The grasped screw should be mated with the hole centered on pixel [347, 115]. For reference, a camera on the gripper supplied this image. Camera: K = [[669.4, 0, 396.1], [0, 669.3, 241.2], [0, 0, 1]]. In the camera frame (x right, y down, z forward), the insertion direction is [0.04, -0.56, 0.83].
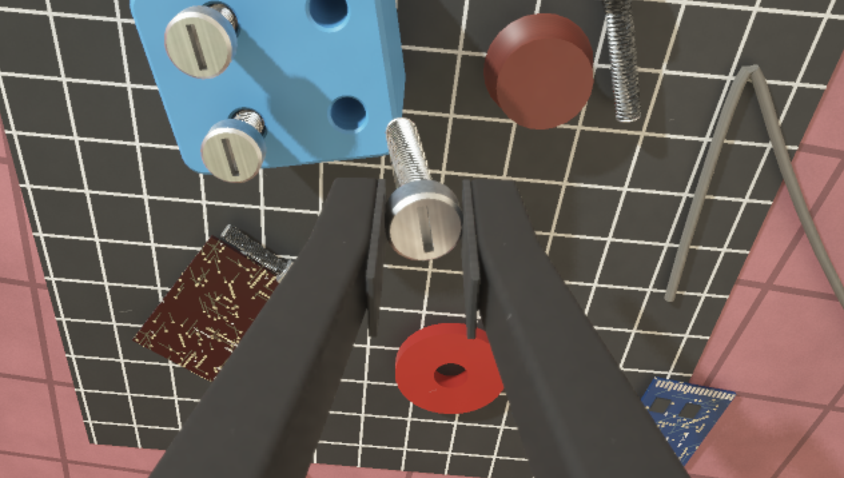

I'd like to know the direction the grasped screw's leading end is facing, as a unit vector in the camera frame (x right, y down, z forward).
[-0.09, -0.54, 0.84]
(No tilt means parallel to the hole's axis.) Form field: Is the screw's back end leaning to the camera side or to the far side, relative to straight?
The back end leans 3° to the camera side.
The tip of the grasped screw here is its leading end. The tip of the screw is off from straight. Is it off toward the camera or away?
away
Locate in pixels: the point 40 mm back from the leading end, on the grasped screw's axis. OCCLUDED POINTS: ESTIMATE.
(421, 212)
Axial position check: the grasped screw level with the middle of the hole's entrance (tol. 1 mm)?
no
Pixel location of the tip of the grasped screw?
(401, 131)
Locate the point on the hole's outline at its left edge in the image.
(330, 111)
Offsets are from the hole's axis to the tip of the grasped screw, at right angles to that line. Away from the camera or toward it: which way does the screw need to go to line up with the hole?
away
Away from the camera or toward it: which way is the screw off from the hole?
toward
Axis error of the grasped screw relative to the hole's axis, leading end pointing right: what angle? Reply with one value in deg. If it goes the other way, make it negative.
-7
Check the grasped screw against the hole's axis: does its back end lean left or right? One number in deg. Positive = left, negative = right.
-7
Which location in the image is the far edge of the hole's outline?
(345, 131)
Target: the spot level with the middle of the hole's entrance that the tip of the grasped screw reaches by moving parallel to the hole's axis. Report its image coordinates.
(402, 112)
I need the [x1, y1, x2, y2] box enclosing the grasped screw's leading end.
[385, 117, 416, 145]
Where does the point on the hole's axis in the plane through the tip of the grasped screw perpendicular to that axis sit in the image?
(343, 133)
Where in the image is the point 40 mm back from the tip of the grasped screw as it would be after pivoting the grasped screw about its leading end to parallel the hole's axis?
(393, 217)
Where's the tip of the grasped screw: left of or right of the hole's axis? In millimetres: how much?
right, 14.1 mm
